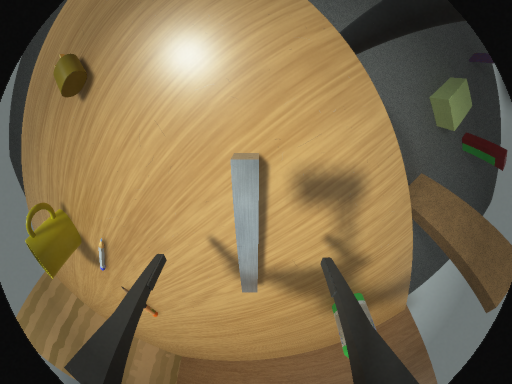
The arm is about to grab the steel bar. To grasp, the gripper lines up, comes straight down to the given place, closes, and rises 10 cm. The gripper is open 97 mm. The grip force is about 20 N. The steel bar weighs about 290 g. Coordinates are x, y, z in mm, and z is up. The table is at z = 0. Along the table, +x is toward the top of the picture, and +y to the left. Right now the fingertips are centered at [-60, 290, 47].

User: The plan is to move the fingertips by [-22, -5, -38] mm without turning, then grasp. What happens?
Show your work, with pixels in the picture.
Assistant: Open fingertips: [195, 242] and [307, 243]
Their height above the table: 9 mm
Way in: clear.
The fingers overlap it by 7 mm from their tips.
Width at the pads: 16 mm
Once gripped, the pads press on it head-on.
Weight: about 290 g
Center of mass: [248, 242], 3 mm horizontally from the middle of where it's gripped
The pads can hold that.
Answer: It's held firmly, and lifts cleanly.
